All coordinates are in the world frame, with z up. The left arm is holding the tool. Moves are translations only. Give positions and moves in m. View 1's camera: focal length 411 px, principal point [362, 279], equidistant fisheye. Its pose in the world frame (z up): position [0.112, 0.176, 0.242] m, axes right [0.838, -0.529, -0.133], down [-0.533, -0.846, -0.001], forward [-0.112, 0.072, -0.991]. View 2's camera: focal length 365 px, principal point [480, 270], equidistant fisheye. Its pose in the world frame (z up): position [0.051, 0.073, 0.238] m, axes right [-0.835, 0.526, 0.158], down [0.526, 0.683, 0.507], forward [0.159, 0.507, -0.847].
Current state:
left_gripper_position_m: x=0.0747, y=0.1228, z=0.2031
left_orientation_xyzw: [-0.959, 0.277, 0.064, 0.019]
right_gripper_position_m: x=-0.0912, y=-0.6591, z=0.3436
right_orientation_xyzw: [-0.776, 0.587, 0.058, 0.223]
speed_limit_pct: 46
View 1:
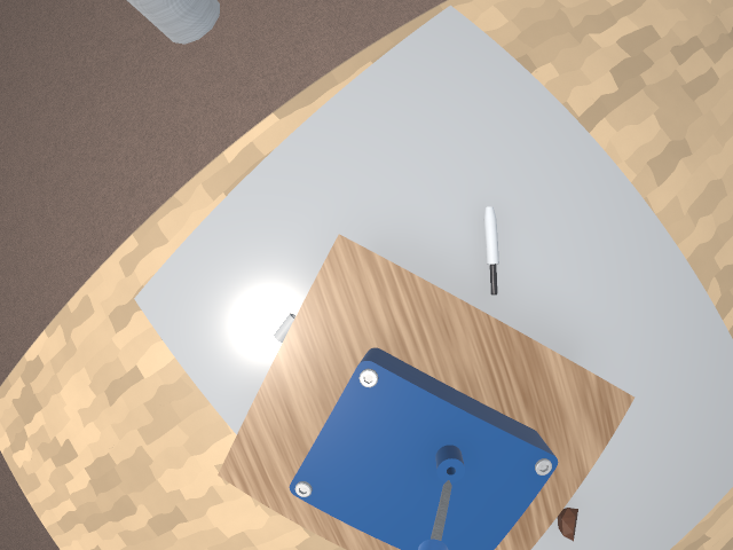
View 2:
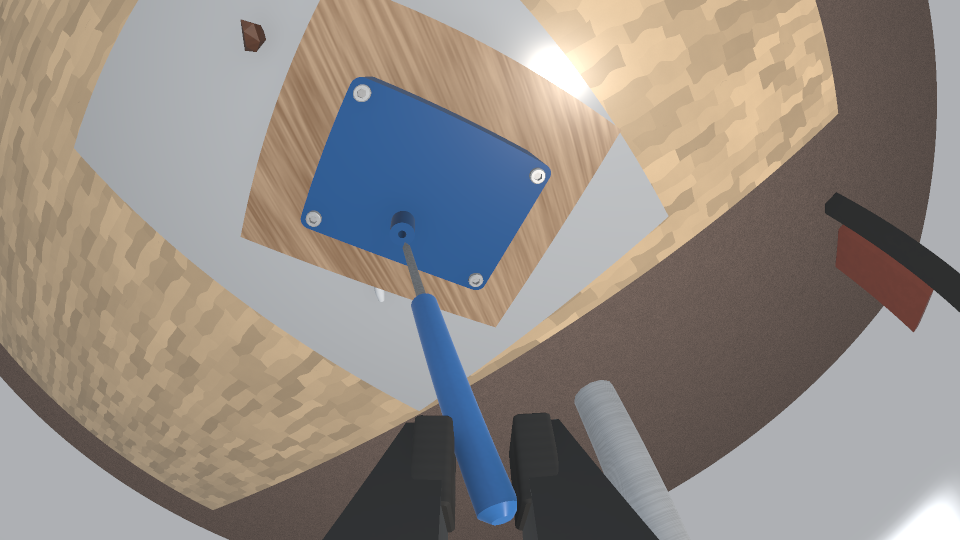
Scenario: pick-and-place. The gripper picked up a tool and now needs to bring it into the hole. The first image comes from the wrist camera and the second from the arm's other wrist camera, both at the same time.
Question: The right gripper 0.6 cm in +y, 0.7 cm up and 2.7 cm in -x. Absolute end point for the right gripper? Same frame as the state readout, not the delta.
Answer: x=-0.1182, y=-0.6531, z=0.3506
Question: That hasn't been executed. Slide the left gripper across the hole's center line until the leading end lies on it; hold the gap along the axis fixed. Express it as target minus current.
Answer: x=0.0010, y=-0.0007, z=0.0000
